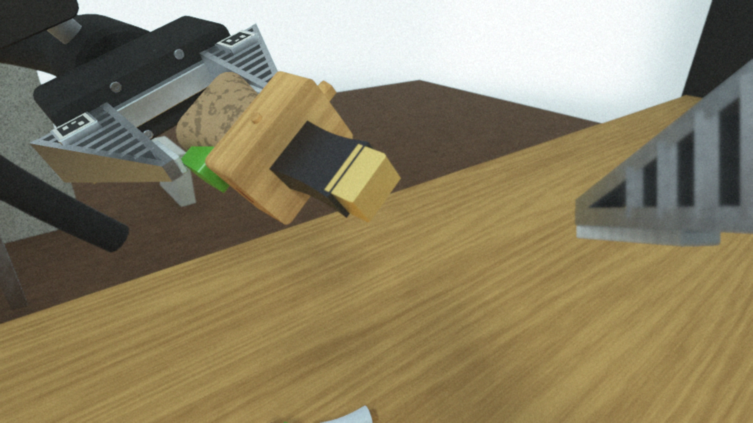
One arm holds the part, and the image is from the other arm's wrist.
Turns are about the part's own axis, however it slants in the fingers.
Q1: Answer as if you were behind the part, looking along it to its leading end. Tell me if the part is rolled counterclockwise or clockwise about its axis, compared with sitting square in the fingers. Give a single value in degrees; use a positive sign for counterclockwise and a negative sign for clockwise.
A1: -17.4
